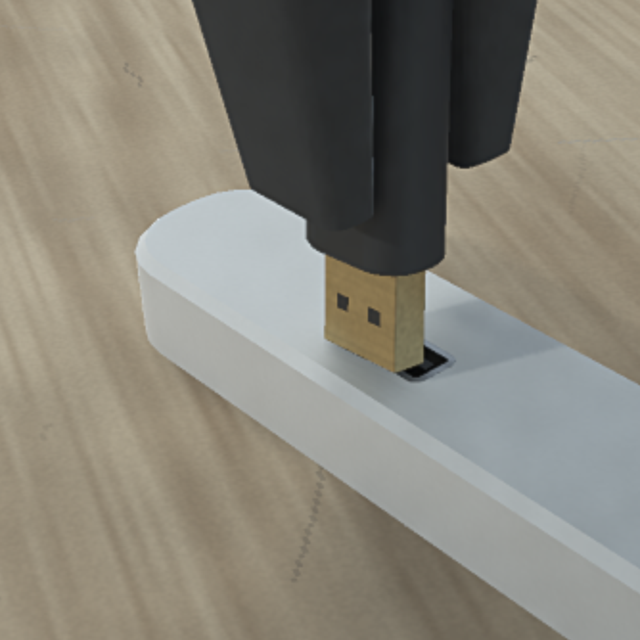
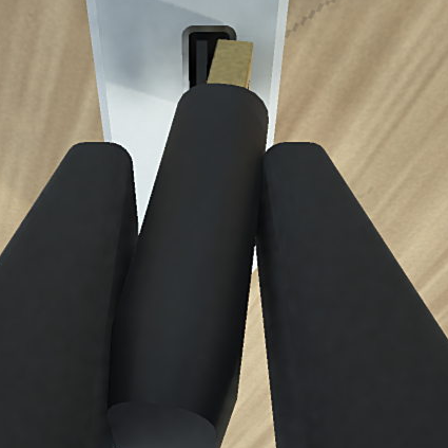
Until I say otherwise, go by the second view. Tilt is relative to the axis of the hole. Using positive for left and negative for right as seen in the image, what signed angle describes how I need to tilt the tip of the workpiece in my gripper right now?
9.4°
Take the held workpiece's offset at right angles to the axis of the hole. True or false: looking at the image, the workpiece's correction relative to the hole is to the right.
False
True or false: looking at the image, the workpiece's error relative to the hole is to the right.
True
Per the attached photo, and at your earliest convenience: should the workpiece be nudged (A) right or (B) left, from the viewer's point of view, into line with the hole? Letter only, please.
B
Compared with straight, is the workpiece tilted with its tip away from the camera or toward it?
It's tilted with its tip toward the camera.
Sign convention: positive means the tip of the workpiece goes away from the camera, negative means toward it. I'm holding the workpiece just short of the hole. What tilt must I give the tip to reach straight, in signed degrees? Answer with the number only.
4.7
